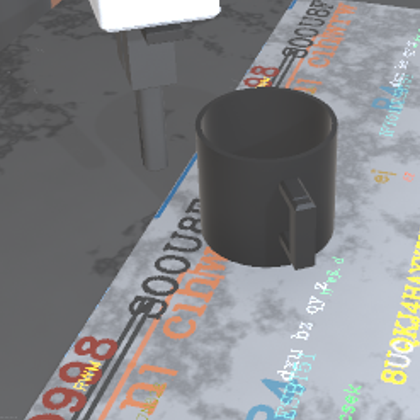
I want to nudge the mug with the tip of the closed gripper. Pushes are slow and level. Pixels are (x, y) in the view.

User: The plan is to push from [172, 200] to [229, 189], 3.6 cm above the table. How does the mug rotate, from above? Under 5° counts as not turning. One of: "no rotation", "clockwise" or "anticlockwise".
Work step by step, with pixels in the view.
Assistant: In the view, it goes mostly right.
The center of mass is at [270, 189]. Projected to the push's height, it's at [270, 182].
The push's line passes through the center of mass.
Pushing right, through the center of mass, slides it with almost no turn.
Answer: no rotation
